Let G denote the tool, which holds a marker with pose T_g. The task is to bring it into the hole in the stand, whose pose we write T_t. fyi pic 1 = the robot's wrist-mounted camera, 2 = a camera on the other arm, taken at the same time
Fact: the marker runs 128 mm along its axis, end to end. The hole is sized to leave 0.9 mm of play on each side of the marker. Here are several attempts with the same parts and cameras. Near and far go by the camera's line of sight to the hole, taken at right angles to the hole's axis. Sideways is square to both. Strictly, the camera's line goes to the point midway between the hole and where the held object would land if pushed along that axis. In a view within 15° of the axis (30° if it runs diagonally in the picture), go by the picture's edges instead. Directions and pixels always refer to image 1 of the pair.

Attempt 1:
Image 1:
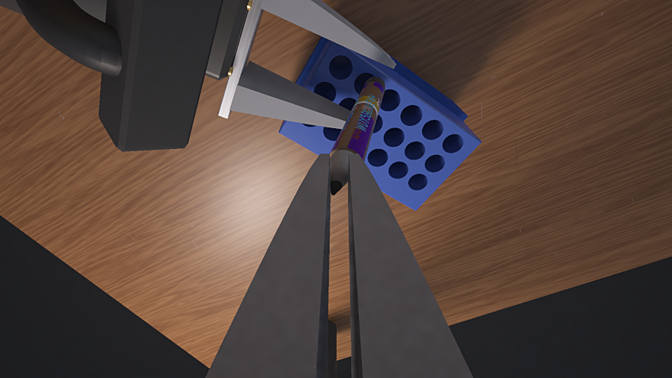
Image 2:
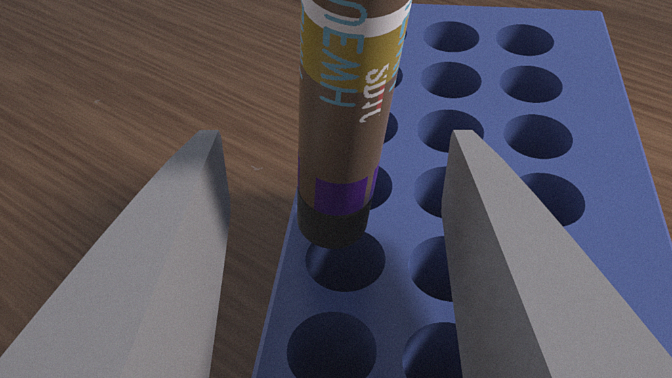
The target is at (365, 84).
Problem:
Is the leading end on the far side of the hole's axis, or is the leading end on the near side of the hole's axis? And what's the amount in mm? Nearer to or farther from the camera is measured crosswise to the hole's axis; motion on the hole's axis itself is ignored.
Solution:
far side, 2.2 mm

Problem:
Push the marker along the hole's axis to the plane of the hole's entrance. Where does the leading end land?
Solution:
(374, 84)

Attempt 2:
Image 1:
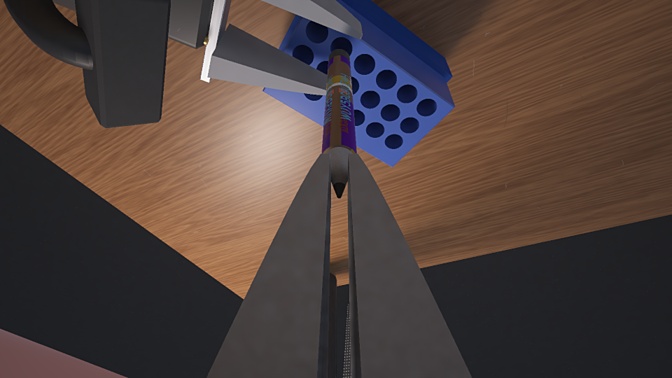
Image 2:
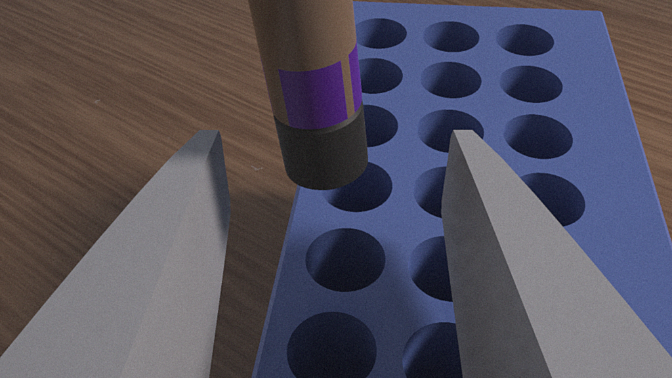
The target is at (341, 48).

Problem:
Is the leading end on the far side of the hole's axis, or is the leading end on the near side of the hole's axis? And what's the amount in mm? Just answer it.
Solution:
near side, 2.5 mm

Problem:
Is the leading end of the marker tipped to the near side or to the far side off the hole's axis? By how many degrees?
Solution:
far side, 4°

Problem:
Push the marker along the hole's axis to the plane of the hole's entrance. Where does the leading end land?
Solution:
(342, 44)

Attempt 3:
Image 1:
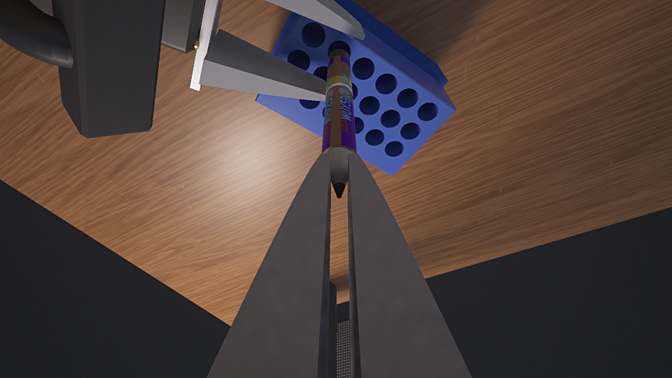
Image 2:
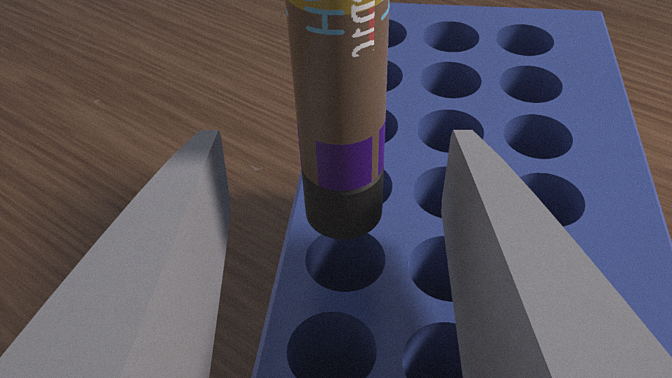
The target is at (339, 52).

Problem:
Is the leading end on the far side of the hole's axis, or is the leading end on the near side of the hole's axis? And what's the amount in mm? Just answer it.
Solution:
0.0 mm

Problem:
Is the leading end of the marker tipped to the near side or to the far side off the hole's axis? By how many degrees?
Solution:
0°

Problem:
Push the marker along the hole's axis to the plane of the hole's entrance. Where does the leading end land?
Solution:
(339, 52)

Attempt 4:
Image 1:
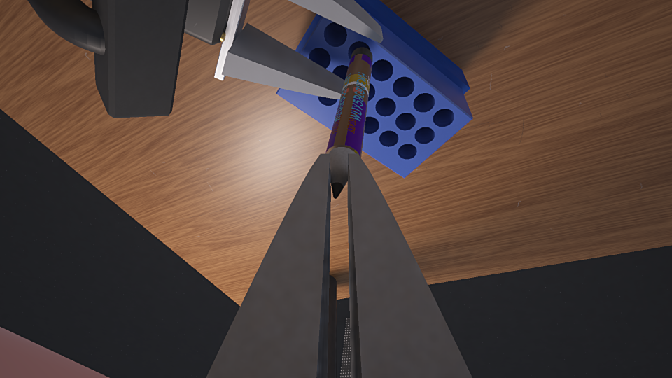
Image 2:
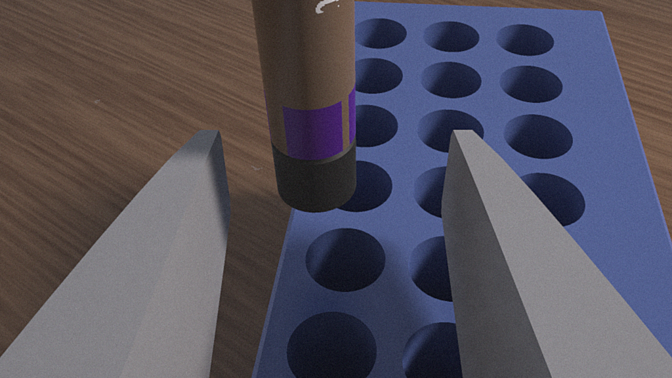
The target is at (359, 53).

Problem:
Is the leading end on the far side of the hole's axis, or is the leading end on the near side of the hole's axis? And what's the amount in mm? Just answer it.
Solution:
near side, 3.9 mm

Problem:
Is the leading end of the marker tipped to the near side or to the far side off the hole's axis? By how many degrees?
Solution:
0°

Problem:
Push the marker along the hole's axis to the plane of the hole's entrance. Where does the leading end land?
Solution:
(364, 48)

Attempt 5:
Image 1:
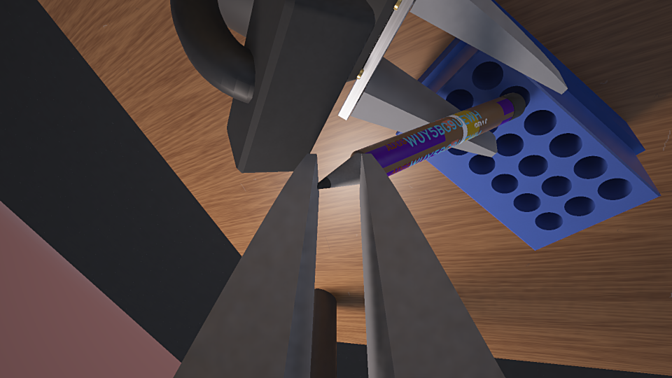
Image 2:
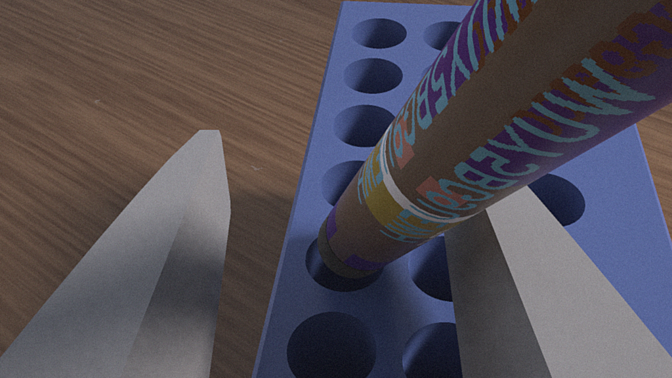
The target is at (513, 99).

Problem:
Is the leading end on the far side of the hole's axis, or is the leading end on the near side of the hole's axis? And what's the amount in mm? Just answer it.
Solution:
far side, 1.5 mm

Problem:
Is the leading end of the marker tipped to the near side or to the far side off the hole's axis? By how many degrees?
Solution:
far side, 16°

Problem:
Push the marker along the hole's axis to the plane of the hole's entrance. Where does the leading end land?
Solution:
(513, 102)

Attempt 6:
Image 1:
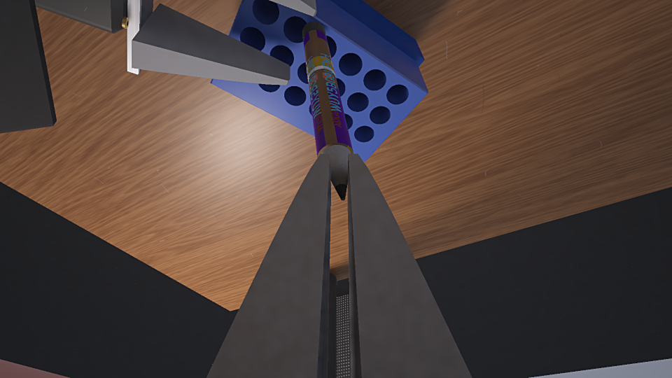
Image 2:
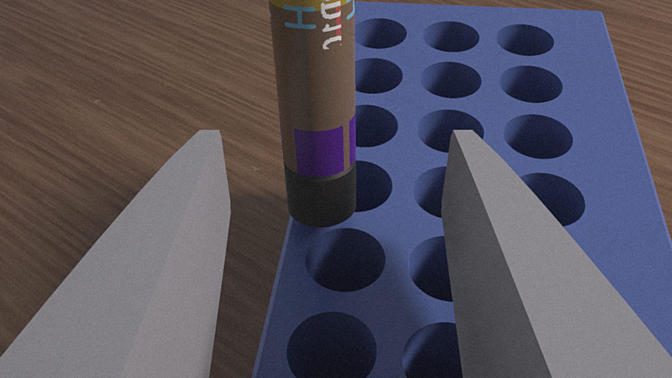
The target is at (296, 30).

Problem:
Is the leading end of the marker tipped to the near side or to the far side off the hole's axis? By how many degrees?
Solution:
near side, 1°

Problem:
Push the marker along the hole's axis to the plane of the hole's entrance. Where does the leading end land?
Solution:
(314, 30)
